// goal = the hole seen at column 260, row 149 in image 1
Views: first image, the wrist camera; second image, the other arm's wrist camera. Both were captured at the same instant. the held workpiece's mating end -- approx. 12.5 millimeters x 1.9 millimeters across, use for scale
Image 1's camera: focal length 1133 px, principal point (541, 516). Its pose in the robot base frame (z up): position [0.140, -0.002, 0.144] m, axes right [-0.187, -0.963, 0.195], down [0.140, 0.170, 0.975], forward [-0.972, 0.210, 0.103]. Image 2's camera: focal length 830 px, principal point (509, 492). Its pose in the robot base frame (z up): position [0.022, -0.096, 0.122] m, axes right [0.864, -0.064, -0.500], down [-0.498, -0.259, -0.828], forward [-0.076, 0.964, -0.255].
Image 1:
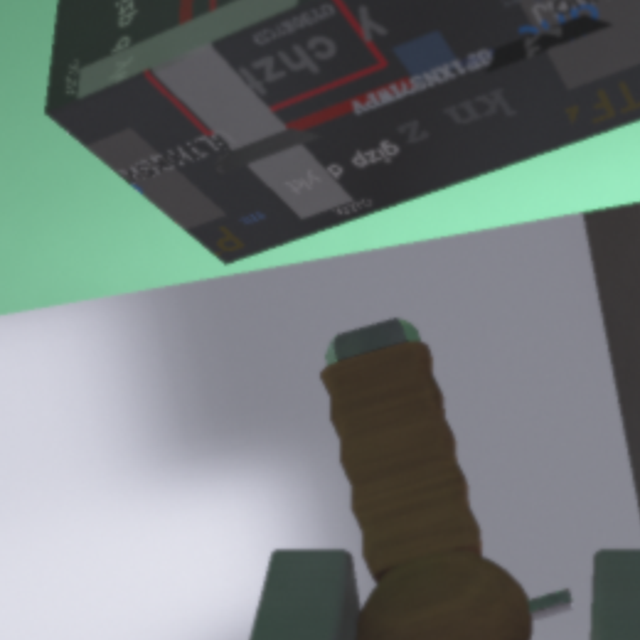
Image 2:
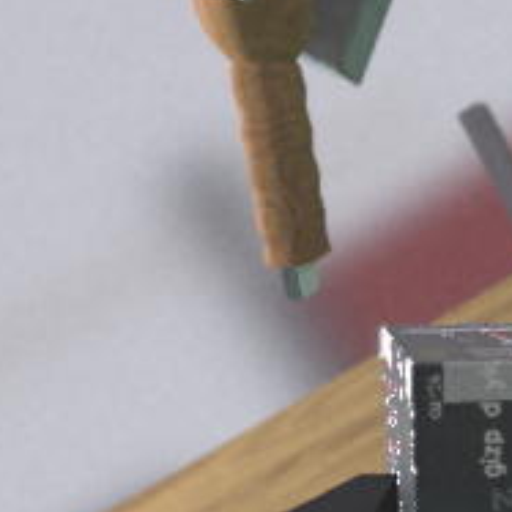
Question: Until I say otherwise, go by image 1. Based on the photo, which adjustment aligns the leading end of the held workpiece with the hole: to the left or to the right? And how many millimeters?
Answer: 12.3 mm left

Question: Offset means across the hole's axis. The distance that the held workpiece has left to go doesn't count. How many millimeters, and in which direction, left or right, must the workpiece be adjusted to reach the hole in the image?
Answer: 12.3 mm, left

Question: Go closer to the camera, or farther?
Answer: Closer.

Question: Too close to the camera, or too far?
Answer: Too far.

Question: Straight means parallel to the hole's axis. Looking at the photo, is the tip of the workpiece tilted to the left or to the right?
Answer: To the left.

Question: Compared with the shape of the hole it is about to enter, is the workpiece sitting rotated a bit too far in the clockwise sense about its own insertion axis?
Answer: Yes

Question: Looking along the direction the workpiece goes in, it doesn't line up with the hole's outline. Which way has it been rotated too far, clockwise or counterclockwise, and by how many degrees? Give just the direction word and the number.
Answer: clockwise 17.8

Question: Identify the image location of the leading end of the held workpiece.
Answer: (367, 329)

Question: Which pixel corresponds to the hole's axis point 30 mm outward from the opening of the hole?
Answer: (254, 392)

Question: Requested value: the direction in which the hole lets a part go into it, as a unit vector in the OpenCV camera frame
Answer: [-0.08, -0.92, 0.39]

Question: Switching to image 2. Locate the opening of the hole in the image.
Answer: (478, 329)

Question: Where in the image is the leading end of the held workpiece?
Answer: (306, 293)

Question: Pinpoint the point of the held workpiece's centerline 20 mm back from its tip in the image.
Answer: (283, 163)

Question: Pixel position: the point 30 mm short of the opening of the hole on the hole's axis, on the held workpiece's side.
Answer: (474, 137)

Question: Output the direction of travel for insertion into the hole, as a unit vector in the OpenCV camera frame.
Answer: [0.01, 0.97, 0.26]

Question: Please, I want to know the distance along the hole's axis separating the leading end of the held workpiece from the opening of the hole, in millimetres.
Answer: 6.2

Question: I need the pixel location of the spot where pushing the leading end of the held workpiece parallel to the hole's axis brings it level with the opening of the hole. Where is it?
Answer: (308, 332)

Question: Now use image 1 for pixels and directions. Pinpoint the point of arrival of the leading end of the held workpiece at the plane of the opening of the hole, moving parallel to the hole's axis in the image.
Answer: (366, 288)

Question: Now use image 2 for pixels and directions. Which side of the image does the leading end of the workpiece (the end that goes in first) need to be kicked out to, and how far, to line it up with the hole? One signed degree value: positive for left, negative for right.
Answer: 4.8°

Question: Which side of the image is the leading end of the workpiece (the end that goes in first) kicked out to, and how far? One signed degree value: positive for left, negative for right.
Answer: -4.8°

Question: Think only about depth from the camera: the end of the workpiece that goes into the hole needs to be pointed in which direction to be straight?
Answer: Toward the camera
